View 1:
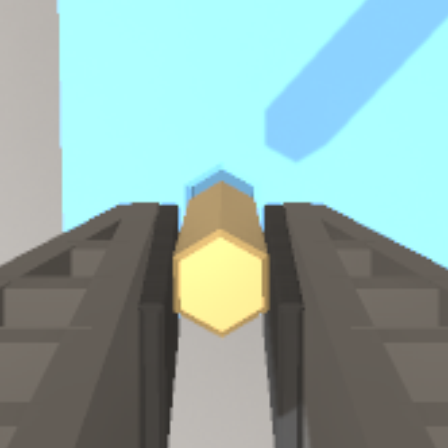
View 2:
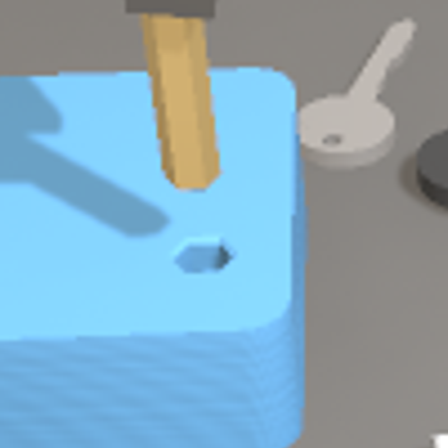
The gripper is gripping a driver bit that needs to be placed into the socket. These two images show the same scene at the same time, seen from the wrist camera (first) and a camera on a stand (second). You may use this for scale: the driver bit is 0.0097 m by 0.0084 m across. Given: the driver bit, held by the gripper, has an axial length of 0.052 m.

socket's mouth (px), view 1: (222, 205)
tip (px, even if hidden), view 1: (222, 218)
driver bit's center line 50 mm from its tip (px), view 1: (221, 280)
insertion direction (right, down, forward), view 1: [0.00, -0.02, 1.00]
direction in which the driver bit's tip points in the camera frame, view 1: [0.00, -0.02, 1.00]
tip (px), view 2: (192, 178)
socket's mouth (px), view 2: (202, 254)
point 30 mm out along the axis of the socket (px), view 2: (182, 98)
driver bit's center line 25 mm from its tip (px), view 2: (174, 42)
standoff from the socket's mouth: 15.2 mm
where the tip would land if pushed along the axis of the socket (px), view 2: (202, 254)
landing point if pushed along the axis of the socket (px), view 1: (222, 205)
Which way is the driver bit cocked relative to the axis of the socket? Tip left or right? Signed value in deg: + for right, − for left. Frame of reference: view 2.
0
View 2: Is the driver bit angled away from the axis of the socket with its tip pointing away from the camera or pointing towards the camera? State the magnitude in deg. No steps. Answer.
0°
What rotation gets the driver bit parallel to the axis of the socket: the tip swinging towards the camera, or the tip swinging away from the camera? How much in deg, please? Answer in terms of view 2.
0°
